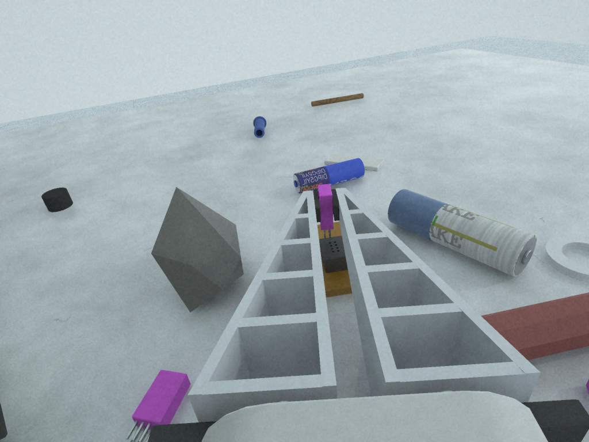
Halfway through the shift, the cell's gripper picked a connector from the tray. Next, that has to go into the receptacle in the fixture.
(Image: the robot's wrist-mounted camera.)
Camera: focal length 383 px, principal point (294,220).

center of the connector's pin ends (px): (326,233)
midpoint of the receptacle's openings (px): (334,246)
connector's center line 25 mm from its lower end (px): (324,190)
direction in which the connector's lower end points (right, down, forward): [0.09, 0.83, 0.55]
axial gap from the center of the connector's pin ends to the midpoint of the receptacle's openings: 3.3 mm
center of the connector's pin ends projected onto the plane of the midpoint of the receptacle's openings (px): (327,239)
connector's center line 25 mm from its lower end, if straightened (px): (323,190)
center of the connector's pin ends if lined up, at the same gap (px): (333,241)

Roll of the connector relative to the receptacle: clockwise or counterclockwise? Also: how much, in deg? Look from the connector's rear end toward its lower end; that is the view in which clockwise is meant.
clockwise, 6.6 degrees

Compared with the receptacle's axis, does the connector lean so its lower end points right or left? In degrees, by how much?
left, 0.8 degrees

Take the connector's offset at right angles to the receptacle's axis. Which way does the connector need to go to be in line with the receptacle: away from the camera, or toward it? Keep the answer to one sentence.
It needs to go toward the camera.

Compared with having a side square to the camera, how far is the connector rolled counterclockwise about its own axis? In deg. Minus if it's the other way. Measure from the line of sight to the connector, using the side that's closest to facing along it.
3.1
